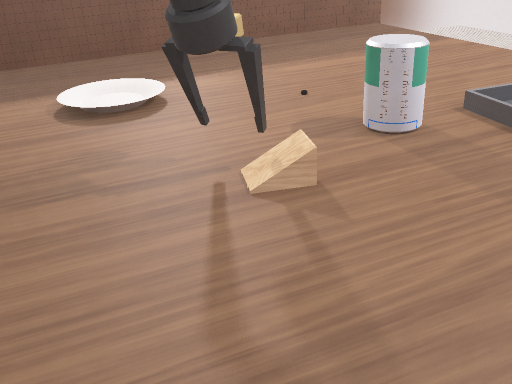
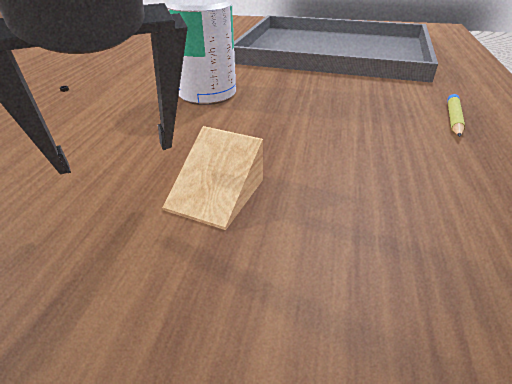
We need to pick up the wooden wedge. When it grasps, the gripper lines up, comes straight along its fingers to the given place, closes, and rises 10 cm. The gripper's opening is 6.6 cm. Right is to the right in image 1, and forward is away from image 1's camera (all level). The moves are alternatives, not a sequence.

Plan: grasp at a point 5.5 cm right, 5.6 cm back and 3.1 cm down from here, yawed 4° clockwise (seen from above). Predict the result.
A finger hits the wooden wedge on the way in.

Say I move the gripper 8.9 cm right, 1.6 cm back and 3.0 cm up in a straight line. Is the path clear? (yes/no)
yes
